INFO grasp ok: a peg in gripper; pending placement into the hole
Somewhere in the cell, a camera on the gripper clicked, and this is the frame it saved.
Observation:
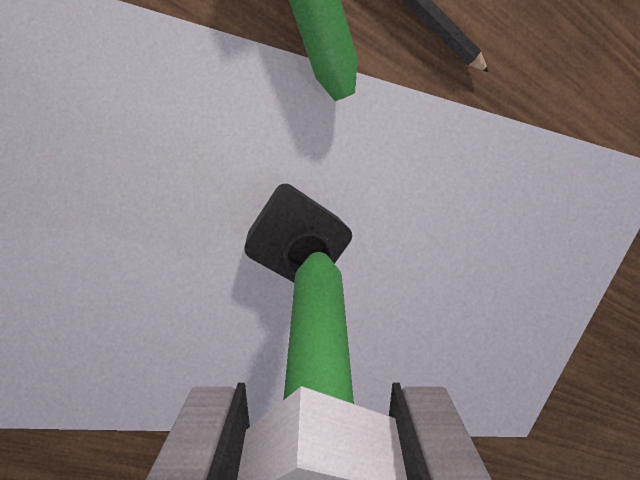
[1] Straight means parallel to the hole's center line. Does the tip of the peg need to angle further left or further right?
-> Further left

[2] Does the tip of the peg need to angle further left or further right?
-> Further left

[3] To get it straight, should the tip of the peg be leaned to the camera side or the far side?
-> Lean it 14° to the far side.

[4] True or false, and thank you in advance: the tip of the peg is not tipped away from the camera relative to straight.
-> True

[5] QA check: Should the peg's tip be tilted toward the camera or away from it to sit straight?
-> The tip should be tilted 14° away from the camera.

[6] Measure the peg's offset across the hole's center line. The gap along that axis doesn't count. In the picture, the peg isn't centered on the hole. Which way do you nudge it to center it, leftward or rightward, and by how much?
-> Leftward, 3.6 mm
